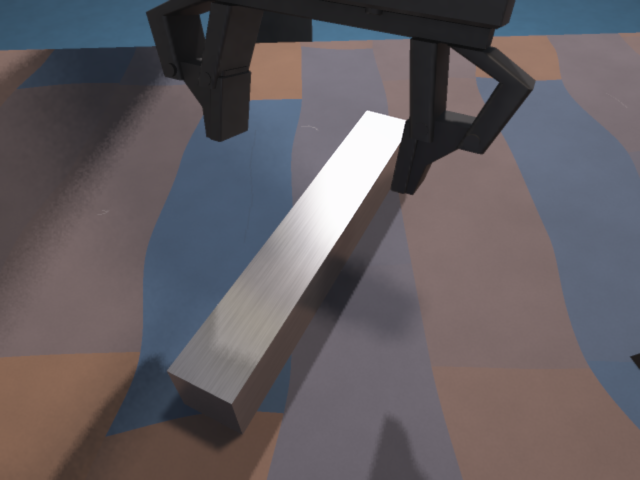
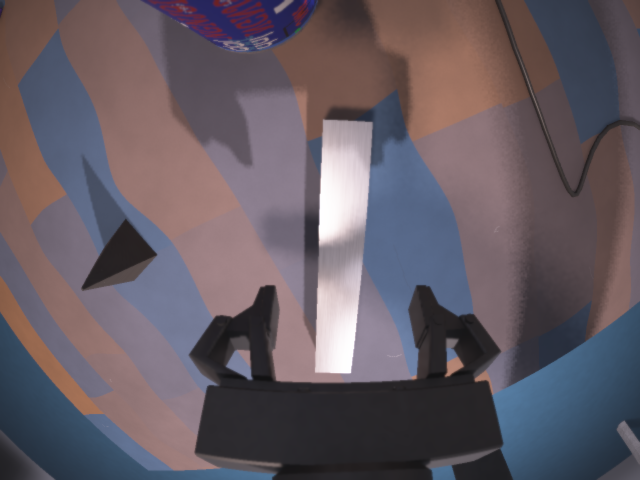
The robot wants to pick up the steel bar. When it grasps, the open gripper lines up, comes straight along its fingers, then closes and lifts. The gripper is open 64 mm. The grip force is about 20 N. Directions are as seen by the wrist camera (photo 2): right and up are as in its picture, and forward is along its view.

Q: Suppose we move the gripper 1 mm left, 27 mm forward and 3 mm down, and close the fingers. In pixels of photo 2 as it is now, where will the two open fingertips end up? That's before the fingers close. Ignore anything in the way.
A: (282, 295) and (395, 294)

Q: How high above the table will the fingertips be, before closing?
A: 30 mm

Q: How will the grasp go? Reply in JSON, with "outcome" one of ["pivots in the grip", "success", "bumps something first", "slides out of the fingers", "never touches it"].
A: {"outcome": "never touches it"}

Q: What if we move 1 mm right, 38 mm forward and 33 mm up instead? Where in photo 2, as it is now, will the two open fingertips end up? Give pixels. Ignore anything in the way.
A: (288, 230) and (396, 231)

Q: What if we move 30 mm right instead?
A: (340, 298) and (466, 295)

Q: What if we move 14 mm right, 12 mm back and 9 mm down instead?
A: (306, 324) and (446, 320)

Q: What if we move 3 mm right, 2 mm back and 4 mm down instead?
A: (284, 308) and (419, 307)

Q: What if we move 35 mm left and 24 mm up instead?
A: (206, 247) and (339, 248)

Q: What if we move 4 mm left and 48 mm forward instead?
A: (281, 283) and (383, 284)

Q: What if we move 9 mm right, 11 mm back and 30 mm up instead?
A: (293, 233) and (437, 234)
